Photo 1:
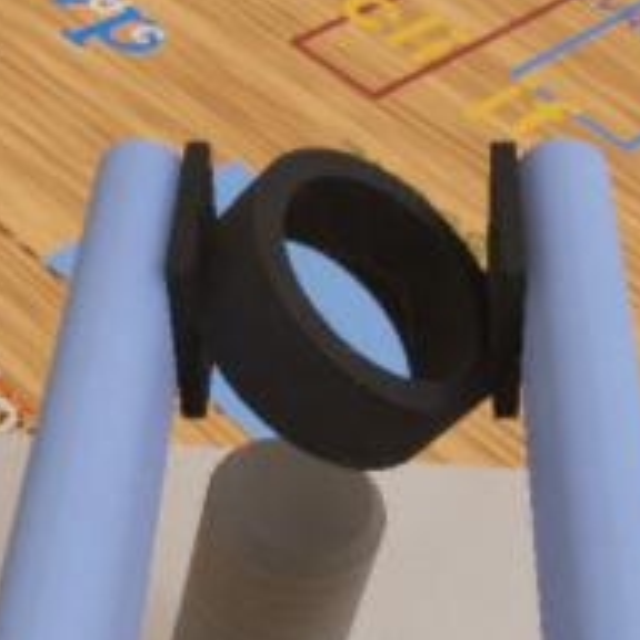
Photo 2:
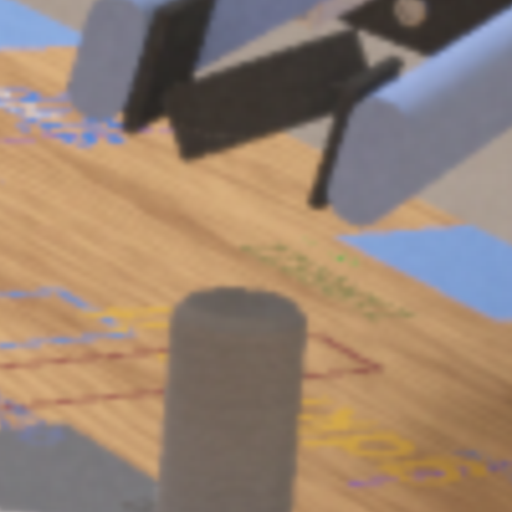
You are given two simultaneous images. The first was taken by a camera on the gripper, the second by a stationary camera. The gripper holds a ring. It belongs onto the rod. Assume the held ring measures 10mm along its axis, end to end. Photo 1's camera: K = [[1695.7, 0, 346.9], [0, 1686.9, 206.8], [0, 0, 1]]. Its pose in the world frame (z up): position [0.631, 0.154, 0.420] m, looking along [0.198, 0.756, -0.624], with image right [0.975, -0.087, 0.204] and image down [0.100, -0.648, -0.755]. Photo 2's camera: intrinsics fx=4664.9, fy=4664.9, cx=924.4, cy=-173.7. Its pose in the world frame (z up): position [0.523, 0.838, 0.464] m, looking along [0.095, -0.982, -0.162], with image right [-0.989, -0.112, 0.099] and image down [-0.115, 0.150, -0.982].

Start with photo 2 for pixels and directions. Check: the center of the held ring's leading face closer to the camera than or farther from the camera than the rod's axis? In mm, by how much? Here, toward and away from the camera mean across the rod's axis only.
1.2 mm farther
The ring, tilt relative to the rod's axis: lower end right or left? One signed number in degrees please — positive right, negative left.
+22.7
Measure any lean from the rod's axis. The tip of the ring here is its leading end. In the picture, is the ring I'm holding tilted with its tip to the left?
No
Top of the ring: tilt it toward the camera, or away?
Toward
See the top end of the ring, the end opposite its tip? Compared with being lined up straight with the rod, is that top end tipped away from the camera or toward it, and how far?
Away from the camera, 11.8 degrees.
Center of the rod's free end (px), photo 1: (300, 493)
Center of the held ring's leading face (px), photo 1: (316, 337)
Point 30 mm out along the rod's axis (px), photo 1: (365, 267)
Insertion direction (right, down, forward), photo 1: [-0.20, 0.75, 0.62]
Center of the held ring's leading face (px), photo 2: (281, 129)
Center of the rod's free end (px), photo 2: (240, 302)
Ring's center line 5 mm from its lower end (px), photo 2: (269, 93)
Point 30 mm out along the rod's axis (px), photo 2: (257, 78)
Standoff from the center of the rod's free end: 23.1 mm
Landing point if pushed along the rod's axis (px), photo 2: (267, 301)
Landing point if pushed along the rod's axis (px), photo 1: (269, 507)
